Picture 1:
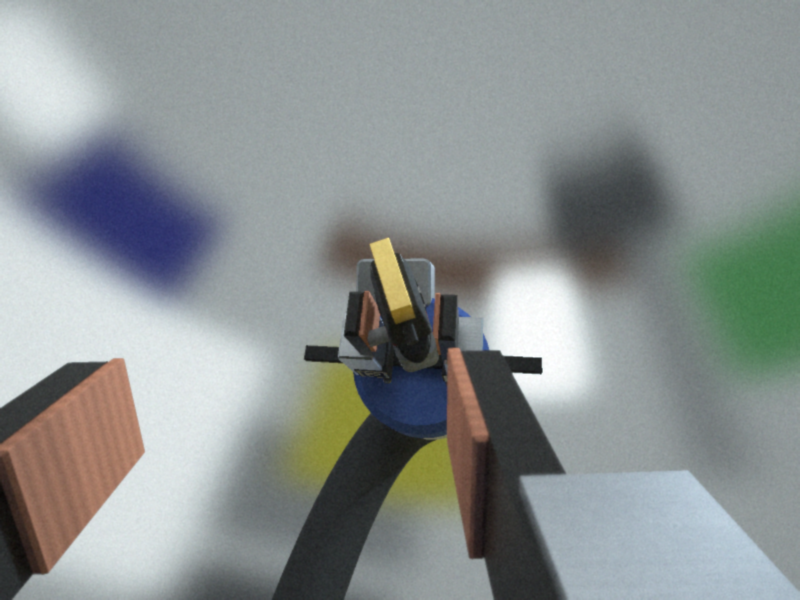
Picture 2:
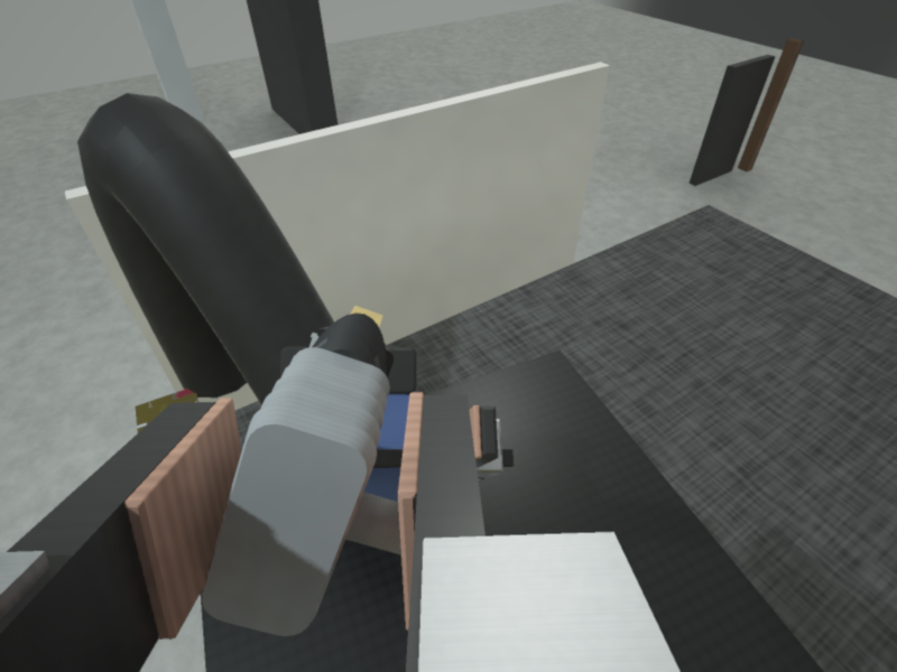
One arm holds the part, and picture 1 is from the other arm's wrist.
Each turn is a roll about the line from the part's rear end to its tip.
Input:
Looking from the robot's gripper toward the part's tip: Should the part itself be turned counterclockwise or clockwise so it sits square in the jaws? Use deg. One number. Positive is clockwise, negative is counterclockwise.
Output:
-22
